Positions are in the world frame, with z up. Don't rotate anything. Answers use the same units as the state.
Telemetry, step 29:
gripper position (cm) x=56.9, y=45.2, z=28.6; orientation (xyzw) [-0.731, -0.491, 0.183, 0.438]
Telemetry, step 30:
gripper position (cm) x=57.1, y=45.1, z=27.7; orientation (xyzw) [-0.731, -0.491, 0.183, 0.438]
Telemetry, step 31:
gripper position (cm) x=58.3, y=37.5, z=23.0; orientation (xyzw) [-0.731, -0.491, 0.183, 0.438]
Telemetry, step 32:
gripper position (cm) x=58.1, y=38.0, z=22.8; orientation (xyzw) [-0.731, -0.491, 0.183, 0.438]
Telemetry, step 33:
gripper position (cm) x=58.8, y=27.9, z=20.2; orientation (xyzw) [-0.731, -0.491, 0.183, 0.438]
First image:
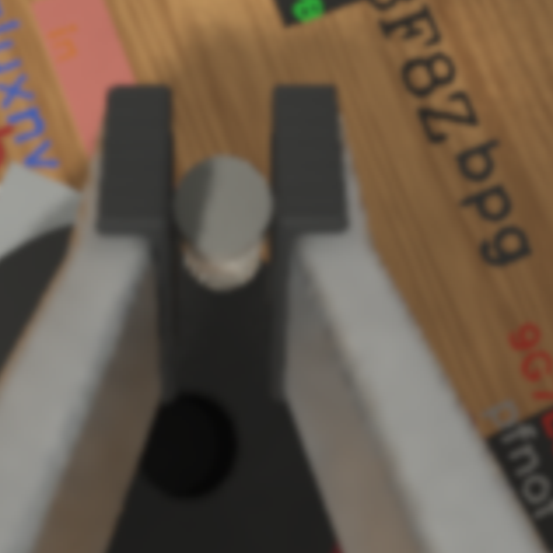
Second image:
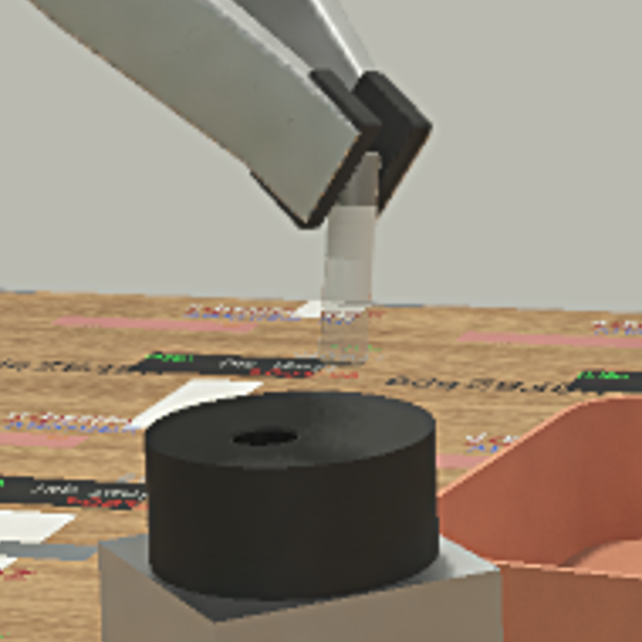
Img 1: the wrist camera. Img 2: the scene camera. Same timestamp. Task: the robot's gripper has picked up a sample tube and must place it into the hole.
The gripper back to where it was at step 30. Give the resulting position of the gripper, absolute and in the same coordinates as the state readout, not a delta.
x=57.1, y=45.1, z=27.7
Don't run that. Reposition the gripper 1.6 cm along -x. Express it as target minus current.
x=-1.6, y=0.0, z=0.0
